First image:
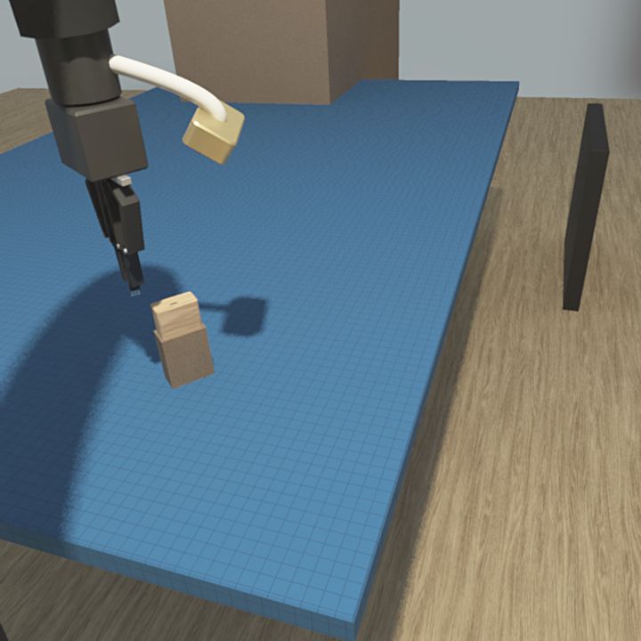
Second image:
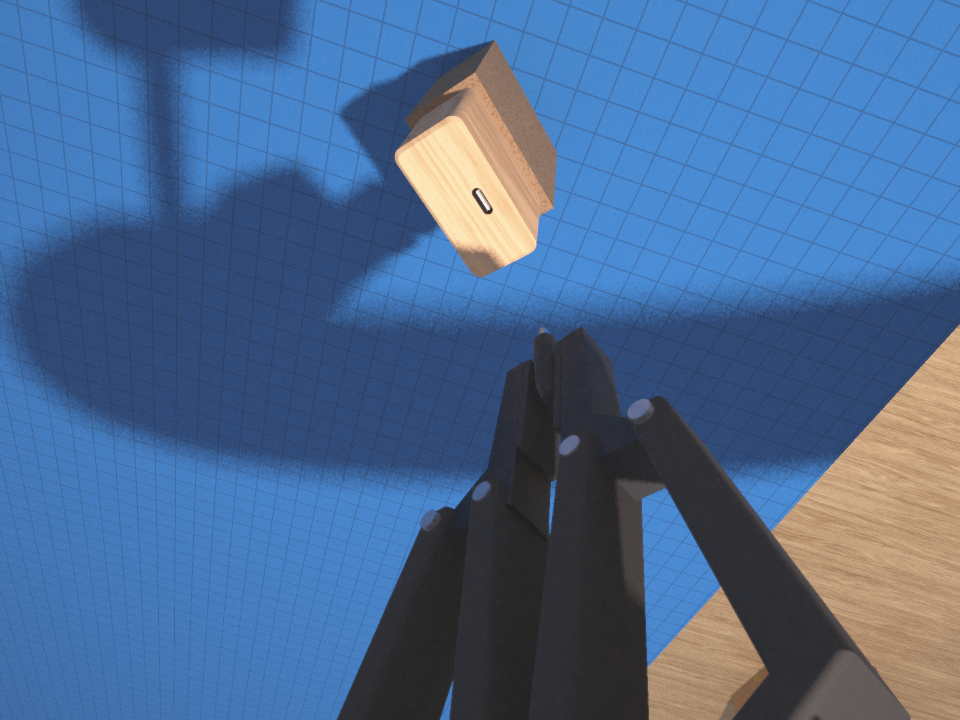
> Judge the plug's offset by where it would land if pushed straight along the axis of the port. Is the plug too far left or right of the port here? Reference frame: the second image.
right
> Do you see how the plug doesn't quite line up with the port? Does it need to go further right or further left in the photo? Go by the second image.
It needs to go further left.
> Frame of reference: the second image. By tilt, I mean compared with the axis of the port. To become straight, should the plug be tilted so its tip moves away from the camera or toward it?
It should be tilted so its tip moves toward the camera.
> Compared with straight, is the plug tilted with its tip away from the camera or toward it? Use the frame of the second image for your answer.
It's tilted with its tip away from the camera.
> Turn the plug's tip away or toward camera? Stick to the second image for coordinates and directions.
toward
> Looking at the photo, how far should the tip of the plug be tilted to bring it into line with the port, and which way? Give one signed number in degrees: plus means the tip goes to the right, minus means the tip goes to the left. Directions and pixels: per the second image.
3°
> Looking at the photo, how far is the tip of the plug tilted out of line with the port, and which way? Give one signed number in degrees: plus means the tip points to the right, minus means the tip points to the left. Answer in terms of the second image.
-3°
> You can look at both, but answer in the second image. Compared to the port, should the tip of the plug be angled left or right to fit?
Right.
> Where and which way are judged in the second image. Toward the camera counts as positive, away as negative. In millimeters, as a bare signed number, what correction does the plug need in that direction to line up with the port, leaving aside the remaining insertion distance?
27.3
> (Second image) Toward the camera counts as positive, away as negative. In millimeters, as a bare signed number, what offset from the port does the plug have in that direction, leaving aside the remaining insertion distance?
-27.3
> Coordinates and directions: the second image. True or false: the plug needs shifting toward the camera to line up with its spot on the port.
True
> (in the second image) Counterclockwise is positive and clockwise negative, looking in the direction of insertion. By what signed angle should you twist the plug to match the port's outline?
-8°
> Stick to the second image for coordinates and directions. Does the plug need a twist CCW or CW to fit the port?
It needs an 8° twist CW.
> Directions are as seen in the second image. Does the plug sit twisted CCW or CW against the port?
It sits twisted 8° CCW.
